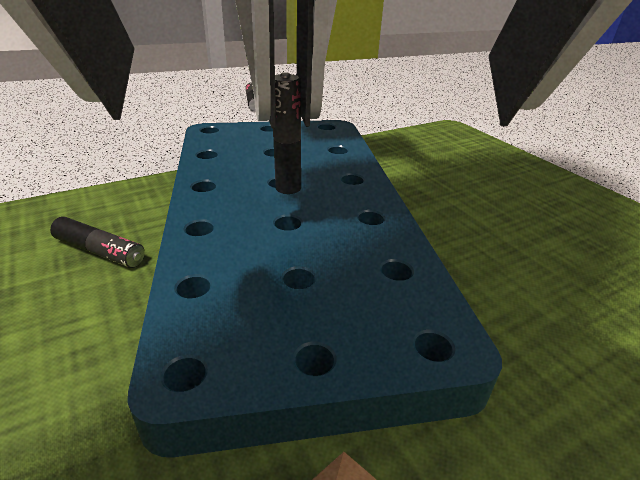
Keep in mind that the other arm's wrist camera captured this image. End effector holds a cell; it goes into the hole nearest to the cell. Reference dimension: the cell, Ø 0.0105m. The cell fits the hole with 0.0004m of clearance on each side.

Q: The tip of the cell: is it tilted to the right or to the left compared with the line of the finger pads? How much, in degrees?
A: 1 degree right
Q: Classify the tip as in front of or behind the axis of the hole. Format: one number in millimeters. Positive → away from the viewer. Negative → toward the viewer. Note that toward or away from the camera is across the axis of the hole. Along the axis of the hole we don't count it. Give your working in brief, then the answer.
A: Tip at (288, 188), hole at (287, 222)
Gap along the axis ≈ 15.1 mm
Pushed straight in, it lands at (288, 219)
Its miss has a component of 2.3 px away from the viewer
Scale that way ≈ 1.27 px/mm
Offset = 2.3 / 1.27 = 1.8 mm
Final answer: 1.8
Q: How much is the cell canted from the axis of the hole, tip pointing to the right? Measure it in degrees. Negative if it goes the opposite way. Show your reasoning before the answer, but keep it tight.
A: Tip at (288, 188)
30 mm back along its center line: (286, 116)
If it were straight, that would be at (288, 116)
The difference has a component of 1.6 px to the left
At about 2.72 px/mm, that's 1.6 / 2.72 = 0.6 mm
Its tail end leans asin(0.6 / 30) = 1° that way, so its tip points to the right
Final answer: 1
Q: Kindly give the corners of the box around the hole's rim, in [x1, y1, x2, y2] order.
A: [274, 215, 301, 229]
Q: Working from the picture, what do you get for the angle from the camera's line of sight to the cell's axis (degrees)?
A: 62
